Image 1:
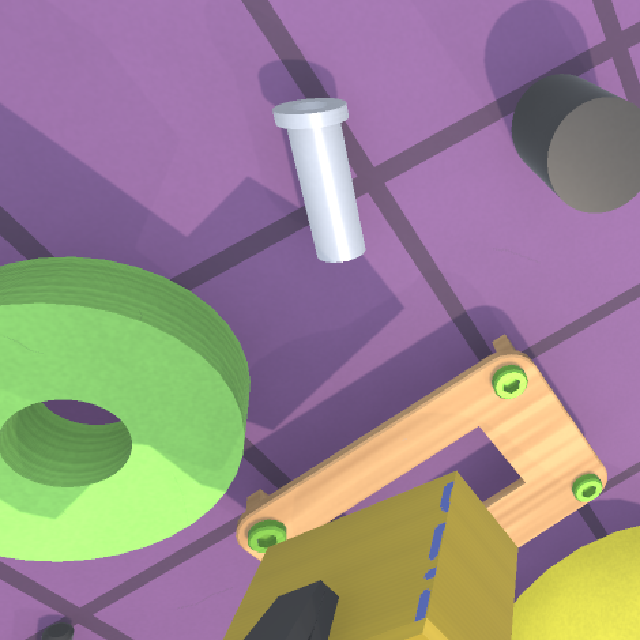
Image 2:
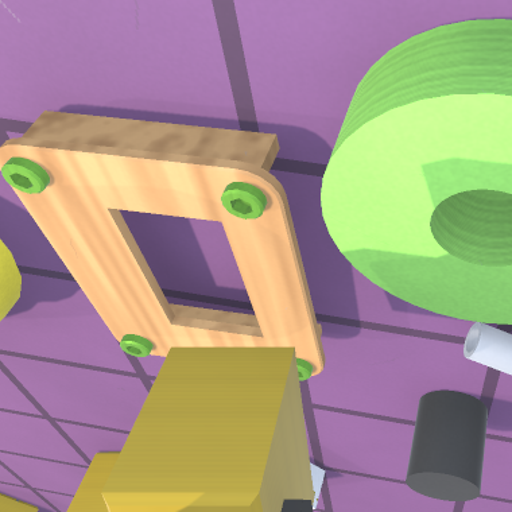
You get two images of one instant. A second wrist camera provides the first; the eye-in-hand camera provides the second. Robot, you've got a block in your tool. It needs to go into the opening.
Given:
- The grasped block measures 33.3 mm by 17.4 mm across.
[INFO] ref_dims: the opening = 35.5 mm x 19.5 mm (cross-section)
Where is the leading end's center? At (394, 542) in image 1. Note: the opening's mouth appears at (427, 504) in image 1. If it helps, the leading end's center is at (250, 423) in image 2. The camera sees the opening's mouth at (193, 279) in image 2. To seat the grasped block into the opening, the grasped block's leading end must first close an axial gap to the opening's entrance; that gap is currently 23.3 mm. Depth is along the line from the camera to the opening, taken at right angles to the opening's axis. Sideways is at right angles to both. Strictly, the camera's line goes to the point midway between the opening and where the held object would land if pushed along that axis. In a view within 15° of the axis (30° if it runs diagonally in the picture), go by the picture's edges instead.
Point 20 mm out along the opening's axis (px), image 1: (445, 587)
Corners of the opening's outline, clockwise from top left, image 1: (318, 528), (479, 425), (525, 482), (379, 577)
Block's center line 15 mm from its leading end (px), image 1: (368, 633)
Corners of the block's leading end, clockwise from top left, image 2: (181, 347), (289, 347), (308, 488), (216, 488)
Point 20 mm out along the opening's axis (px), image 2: (143, 381)
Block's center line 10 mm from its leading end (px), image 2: (233, 480)
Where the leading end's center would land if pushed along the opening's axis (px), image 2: (294, 297)
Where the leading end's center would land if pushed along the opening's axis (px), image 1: (379, 444)

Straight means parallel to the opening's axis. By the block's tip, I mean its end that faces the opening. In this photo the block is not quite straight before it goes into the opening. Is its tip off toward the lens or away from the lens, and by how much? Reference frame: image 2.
Away from the lens, 19.3°

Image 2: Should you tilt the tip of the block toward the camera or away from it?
toward

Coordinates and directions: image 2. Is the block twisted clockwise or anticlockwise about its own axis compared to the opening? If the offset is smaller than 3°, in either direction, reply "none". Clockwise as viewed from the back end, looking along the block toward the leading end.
none

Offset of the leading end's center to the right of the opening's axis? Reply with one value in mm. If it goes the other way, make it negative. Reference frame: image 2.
18

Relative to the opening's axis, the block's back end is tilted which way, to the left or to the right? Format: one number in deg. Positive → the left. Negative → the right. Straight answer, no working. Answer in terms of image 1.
19.4
